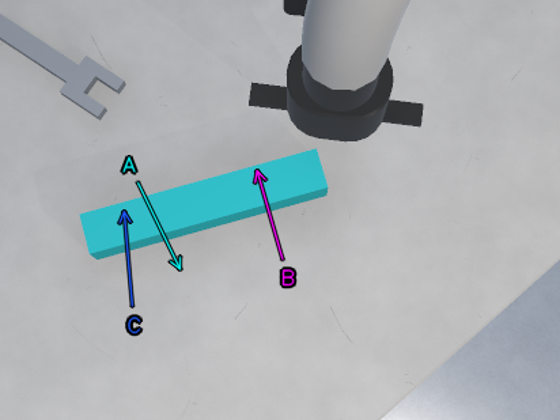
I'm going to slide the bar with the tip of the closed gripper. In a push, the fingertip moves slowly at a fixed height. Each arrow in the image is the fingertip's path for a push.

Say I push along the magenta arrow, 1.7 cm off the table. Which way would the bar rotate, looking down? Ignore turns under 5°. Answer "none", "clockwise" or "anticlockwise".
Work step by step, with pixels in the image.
The push goes from (282, 259) to (257, 170).
In the image, it goes mostly up.
The center of mass is at (205, 204).
The push's line passes right of the center of mass.
Pushing up, right of the center of mass, turns it counterclockwise.
Answer: anticlockwise
